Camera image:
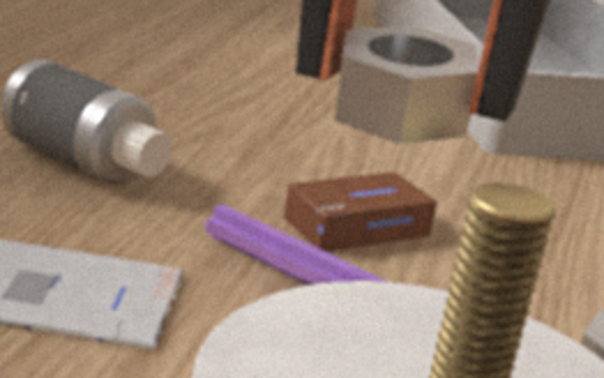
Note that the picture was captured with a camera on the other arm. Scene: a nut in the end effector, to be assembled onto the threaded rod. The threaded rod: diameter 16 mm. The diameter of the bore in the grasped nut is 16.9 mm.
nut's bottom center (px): (399, 114)
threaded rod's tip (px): (513, 198)
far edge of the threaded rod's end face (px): (514, 184)
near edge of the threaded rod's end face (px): (512, 214)
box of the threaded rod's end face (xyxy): [474, 182, 554, 216]
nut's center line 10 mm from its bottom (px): (407, 67)
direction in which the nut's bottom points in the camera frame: [-0.07, 0.85, 0.52]
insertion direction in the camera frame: [-0.10, 0.88, 0.46]
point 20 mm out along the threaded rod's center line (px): (539, 95)
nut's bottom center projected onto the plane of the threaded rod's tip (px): (395, 140)
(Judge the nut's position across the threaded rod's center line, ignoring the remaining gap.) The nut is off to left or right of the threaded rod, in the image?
Left
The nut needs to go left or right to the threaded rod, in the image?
Right
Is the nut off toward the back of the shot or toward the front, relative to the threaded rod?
Toward the back
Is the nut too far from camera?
Yes
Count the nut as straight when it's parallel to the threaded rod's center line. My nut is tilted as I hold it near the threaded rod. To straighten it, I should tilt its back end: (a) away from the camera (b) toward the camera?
a
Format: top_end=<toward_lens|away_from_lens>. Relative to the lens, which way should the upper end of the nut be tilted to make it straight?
top_end=away_from_lens
